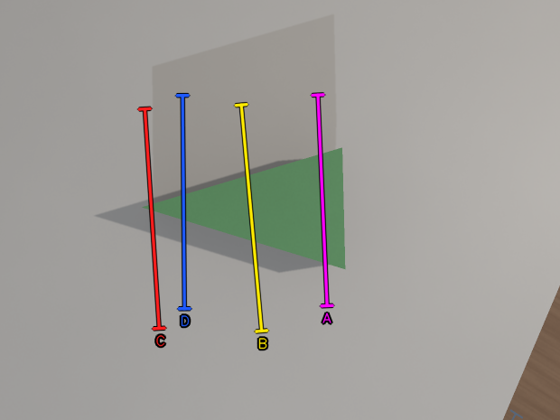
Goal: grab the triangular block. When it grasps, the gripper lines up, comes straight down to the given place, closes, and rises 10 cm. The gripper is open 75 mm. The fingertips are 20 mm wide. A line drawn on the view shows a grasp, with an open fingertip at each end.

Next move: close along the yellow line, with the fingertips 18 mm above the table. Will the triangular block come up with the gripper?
Yes.
